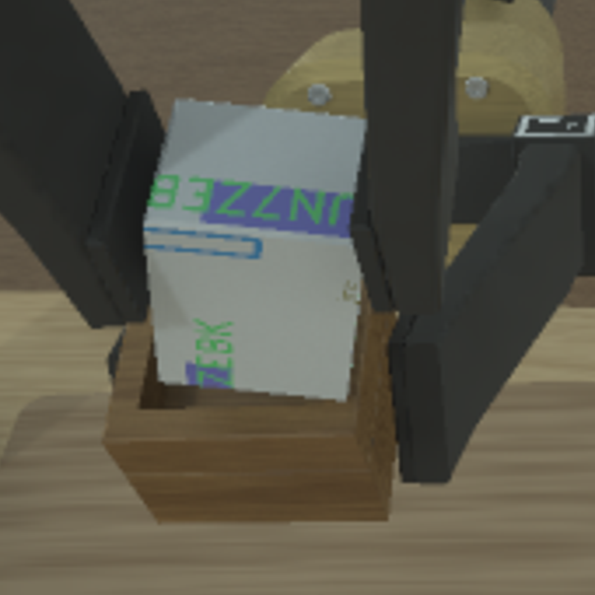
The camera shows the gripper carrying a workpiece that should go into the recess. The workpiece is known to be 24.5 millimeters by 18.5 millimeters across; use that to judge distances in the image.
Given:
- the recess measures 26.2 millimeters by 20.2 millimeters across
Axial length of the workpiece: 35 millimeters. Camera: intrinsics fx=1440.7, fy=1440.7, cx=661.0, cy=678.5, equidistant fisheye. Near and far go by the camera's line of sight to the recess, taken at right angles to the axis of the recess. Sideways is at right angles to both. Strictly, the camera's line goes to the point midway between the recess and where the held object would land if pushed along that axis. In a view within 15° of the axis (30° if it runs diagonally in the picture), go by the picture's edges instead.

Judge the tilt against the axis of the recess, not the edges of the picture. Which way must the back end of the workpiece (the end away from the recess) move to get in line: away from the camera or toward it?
Away from the camera

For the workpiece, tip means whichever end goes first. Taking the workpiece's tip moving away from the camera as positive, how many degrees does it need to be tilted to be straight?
-7.4°

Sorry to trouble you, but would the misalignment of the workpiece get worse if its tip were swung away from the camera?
Yes

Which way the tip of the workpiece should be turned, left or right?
It should be turned to the right.

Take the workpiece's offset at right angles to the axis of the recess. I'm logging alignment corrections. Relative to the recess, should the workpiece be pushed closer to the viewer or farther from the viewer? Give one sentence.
It should be pushed farther from the viewer.

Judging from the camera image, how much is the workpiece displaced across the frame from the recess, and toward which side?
3 mm toward the right

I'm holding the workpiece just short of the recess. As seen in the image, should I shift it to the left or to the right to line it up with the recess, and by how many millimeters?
To the left, 3 mm
